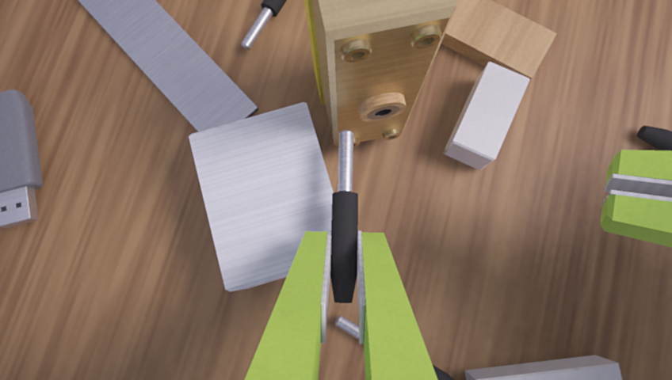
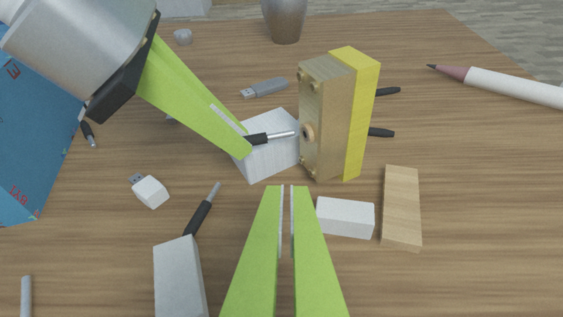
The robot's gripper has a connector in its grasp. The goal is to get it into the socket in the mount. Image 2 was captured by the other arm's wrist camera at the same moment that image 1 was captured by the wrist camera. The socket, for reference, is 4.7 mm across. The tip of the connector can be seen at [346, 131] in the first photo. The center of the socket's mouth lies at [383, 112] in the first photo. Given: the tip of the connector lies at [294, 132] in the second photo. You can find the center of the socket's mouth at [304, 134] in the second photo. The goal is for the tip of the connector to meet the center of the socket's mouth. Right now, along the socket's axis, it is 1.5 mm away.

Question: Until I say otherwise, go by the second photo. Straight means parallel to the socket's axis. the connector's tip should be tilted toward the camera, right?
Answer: no
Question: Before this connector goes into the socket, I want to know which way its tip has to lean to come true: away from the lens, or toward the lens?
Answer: Away from the lens
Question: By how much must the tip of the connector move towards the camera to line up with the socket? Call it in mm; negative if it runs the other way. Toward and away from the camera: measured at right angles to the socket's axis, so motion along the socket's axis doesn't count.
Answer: 11.3
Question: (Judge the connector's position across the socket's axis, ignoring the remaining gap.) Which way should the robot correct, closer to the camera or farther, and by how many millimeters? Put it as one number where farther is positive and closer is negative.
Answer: -11.3 mm
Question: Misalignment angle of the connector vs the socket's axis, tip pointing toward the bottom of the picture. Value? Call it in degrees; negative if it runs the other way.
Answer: 9
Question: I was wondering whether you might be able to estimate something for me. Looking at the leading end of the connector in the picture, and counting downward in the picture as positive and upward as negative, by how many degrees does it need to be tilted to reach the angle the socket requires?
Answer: -9°
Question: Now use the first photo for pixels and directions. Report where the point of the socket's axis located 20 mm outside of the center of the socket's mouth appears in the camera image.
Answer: [400, 183]
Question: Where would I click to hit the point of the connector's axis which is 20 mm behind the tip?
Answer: [345, 201]
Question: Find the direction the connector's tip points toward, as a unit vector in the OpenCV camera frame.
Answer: [0.02, -0.98, 0.19]
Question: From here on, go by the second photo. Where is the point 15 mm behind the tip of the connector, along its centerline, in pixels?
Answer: [271, 136]
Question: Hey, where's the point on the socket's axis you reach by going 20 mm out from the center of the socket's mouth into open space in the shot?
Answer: [274, 145]
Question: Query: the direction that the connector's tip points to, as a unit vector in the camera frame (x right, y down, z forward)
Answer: [0.97, -0.19, 0.12]
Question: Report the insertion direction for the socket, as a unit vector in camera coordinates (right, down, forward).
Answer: [0.90, -0.33, 0.28]
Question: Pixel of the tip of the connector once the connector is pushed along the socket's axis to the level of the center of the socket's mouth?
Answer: [296, 131]
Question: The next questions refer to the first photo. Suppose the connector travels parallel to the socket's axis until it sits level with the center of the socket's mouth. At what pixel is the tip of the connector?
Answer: [345, 126]
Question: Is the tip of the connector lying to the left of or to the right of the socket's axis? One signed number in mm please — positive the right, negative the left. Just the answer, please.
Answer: -11.1
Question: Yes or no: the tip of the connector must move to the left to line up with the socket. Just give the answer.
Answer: No
